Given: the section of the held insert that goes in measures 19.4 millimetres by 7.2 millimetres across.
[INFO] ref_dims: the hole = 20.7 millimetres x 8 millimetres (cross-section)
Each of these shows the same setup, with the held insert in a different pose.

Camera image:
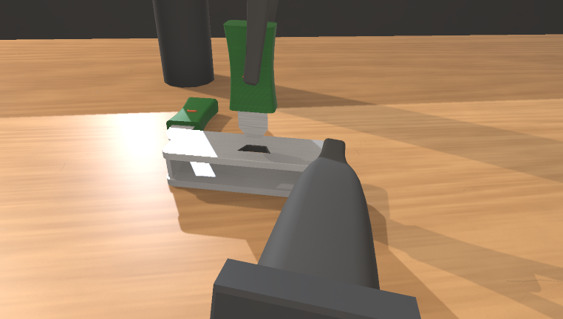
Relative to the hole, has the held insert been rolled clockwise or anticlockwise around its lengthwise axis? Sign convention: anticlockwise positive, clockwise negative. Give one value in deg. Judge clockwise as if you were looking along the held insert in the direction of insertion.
0
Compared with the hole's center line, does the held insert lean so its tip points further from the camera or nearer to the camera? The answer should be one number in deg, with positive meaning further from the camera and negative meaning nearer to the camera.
0
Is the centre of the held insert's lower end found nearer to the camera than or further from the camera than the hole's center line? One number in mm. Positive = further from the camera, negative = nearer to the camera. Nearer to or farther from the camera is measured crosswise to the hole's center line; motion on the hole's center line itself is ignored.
0.0
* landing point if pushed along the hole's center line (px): [255, 148]
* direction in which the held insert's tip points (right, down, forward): [-0.02, 0.87, 0.50]
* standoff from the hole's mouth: 9.1 mm

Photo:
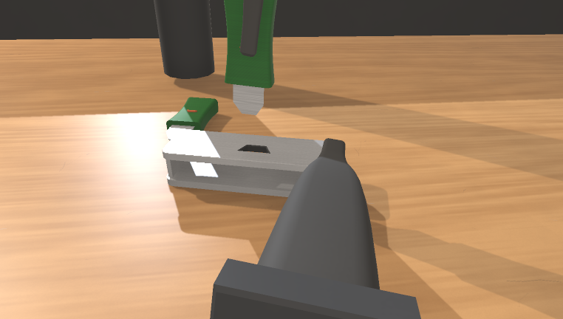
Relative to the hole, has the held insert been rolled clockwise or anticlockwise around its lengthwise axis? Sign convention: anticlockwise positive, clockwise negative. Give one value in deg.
-1
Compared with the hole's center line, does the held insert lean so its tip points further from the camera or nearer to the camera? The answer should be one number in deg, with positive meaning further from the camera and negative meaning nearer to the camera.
0
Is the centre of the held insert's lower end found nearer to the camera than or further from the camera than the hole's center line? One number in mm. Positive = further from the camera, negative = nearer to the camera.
-0.4
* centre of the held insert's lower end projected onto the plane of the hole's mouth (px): [251, 149]
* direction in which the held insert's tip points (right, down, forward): [-0.07, 0.86, 0.50]
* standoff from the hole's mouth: 26.5 mm

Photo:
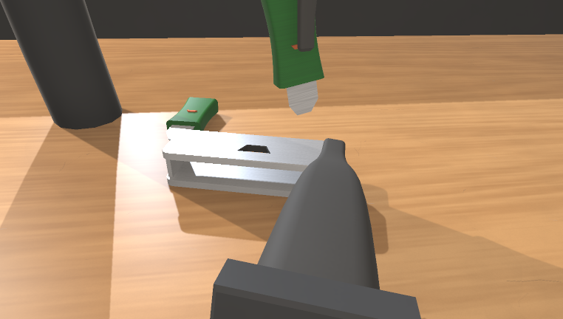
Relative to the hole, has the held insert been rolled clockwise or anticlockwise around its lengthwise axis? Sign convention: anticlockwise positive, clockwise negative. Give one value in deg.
30
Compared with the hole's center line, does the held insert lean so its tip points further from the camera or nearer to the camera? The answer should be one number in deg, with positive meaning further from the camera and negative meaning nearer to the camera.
-1
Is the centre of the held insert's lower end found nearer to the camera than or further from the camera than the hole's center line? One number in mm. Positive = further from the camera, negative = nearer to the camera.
-7.9
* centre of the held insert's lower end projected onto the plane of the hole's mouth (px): [301, 154]
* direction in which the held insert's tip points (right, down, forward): [0.12, 0.86, 0.49]
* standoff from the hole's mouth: 30.3 mm

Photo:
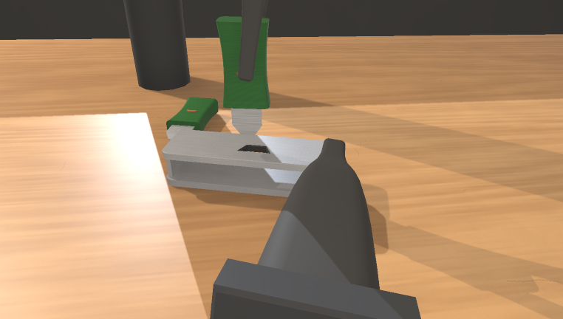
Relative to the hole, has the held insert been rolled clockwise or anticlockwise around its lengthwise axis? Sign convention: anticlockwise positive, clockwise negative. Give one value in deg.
6
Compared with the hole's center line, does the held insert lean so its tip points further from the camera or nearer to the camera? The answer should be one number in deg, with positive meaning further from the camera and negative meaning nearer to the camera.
0
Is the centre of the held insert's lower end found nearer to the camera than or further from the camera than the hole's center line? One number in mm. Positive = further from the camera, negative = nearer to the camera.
1.0
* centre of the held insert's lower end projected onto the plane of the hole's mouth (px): [249, 148]
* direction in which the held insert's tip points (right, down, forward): [-0.02, 0.87, 0.50]
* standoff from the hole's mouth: 11.1 mm

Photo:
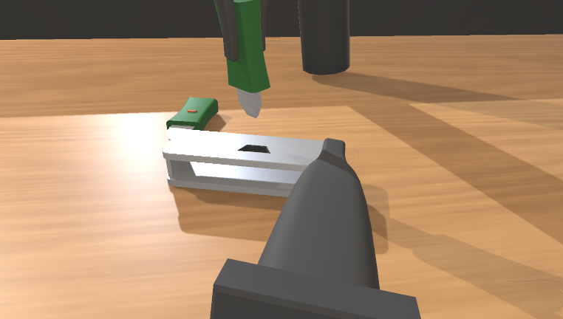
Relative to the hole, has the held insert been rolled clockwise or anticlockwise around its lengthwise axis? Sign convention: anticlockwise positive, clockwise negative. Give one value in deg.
-40
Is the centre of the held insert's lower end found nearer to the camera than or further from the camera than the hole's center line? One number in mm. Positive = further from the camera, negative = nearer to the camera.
5.8
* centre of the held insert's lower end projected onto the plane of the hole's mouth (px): [254, 144]
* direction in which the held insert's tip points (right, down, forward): [0.07, 0.86, 0.50]
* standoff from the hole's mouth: 21.9 mm

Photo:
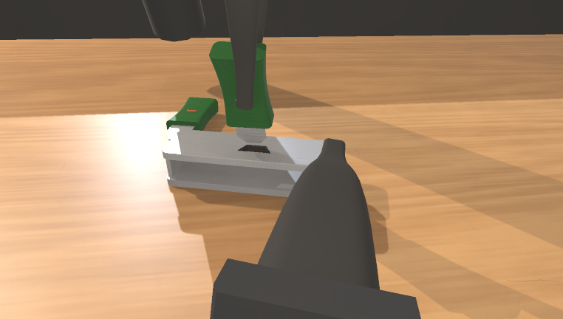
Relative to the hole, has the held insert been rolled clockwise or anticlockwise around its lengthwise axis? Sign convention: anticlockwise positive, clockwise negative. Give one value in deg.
1
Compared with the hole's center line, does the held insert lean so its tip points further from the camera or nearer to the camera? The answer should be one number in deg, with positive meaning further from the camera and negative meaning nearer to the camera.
20
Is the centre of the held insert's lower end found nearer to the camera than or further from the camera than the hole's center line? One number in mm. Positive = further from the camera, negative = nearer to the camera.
2.0
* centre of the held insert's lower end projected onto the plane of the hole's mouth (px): [254, 147]
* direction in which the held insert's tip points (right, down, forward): [0.03, 0.63, 0.77]
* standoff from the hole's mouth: 4.9 mm

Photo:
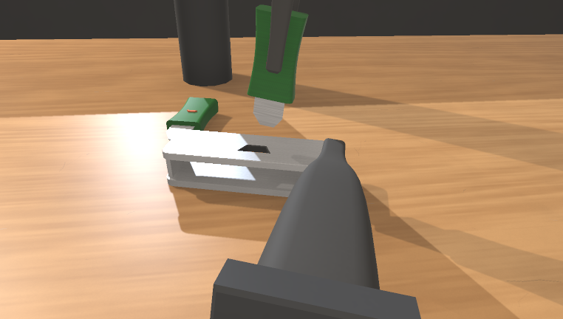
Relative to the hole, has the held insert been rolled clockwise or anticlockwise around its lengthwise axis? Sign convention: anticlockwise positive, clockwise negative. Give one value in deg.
-2
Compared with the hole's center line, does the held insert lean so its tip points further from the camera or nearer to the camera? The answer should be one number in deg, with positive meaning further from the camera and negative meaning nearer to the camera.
2
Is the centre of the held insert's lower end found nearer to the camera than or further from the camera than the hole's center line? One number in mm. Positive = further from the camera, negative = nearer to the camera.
2.1
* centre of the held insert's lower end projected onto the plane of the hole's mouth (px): [267, 146]
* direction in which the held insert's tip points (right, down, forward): [-0.16, 0.85, 0.51]
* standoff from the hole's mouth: 16.6 mm

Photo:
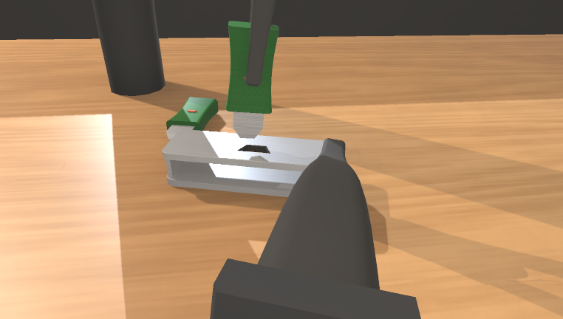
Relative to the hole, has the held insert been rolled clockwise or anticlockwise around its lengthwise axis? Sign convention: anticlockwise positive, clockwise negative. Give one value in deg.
14
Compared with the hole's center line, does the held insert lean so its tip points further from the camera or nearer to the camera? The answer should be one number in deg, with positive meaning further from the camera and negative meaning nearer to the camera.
0
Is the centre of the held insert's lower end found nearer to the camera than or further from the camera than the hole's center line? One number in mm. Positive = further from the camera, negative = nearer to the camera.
2.8
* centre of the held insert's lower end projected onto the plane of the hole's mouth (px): [247, 146]
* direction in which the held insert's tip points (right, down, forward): [-0.12, 0.87, 0.48]
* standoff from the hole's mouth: 7.6 mm
